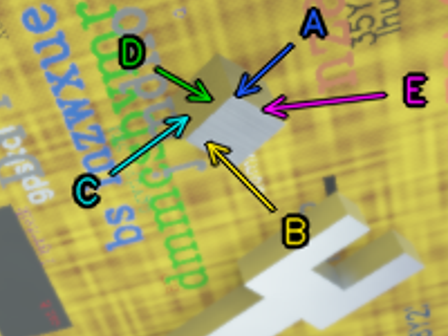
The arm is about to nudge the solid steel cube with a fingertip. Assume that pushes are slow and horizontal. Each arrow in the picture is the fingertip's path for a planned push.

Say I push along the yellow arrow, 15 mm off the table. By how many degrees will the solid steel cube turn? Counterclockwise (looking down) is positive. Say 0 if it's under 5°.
-20
